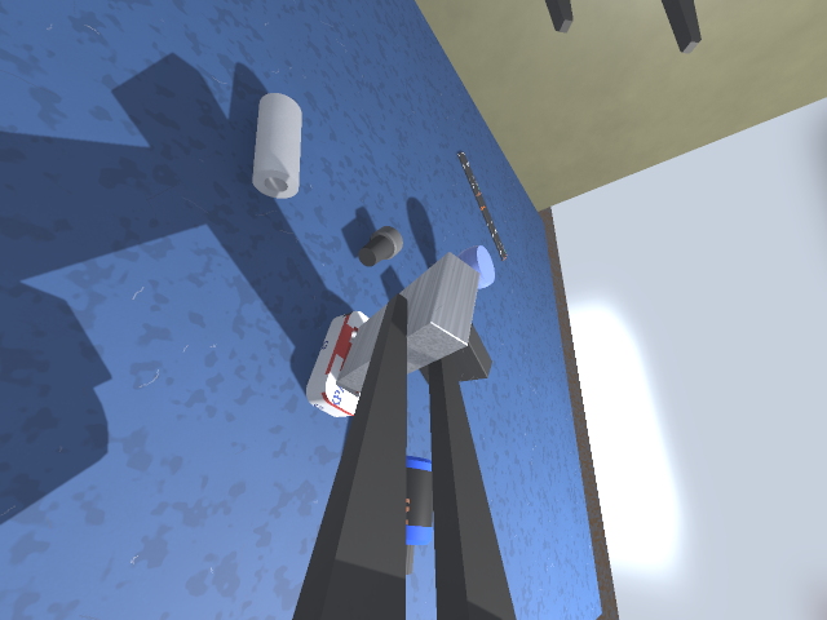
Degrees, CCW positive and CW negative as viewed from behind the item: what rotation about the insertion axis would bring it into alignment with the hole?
3°

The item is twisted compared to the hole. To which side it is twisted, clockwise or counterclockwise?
Clockwise

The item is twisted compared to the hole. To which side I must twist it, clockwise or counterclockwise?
Counterclockwise

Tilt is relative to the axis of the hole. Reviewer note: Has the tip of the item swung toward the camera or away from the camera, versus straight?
The tip has swung 17° away from the camera.

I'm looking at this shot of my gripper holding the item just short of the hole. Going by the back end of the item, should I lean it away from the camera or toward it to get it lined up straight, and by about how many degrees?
Away from the camera, 17°

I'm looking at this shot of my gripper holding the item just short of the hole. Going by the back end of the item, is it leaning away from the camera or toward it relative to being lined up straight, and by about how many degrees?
Toward the camera, 17°

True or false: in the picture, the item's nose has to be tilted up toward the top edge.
True
